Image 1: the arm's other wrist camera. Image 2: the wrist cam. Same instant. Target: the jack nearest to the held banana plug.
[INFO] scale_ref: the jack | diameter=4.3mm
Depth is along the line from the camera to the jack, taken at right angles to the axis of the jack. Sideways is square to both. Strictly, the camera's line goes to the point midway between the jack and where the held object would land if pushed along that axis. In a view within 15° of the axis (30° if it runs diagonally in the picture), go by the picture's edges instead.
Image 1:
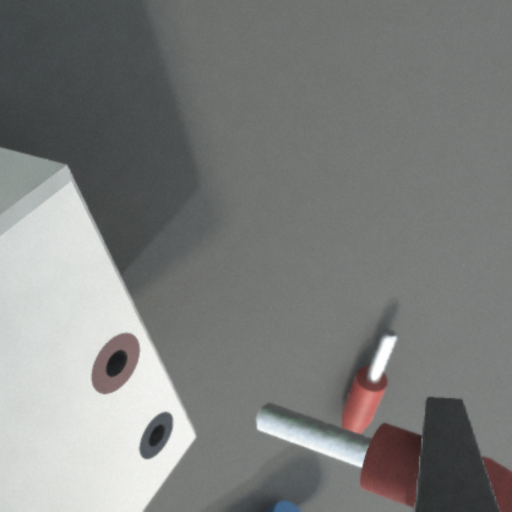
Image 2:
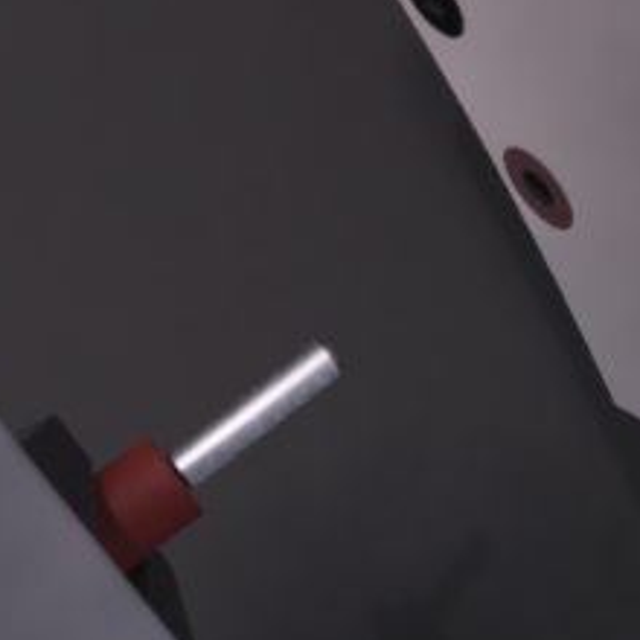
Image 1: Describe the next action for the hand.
It's lined up and straight, so guide it straight in.
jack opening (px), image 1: x=116, y=363
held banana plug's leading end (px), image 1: x=261, y=415
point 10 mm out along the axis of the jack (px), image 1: x=169, y=382
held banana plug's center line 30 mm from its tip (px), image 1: x=457, y=484
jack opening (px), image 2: x=538, y=188
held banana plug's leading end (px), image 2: x=332, y=354
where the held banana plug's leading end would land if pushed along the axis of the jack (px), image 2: x=537, y=188
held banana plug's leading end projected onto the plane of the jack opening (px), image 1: x=116, y=363
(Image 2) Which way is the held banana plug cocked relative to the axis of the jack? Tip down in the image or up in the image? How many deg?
0°
